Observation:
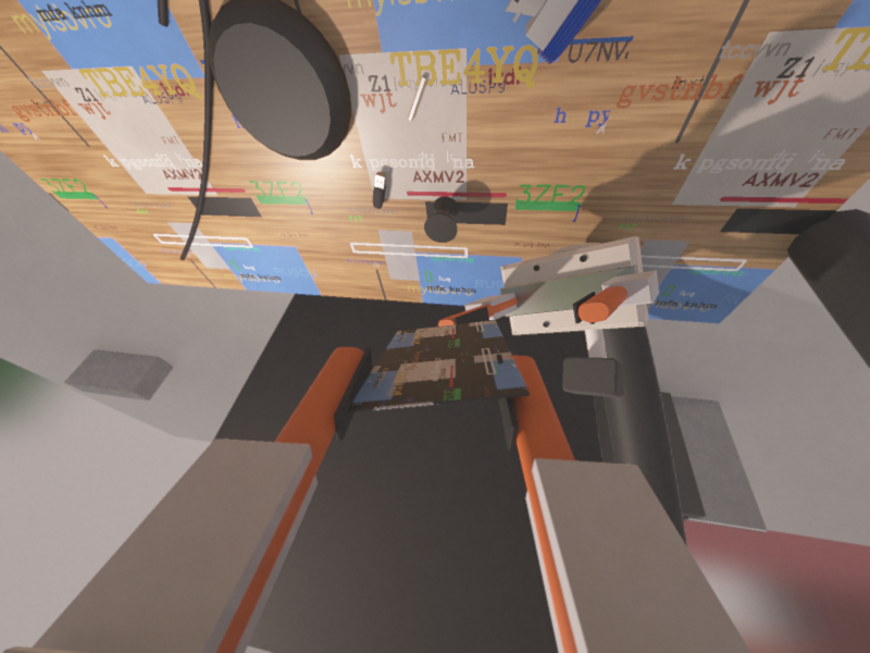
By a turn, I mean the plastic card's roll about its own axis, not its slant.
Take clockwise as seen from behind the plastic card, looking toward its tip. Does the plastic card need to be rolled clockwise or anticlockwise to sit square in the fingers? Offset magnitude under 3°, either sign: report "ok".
Clockwise
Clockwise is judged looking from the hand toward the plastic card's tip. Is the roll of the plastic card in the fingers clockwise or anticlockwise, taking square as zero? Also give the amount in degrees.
Anticlockwise, 10°
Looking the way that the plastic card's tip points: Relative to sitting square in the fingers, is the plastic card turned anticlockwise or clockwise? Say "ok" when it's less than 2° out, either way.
Anticlockwise
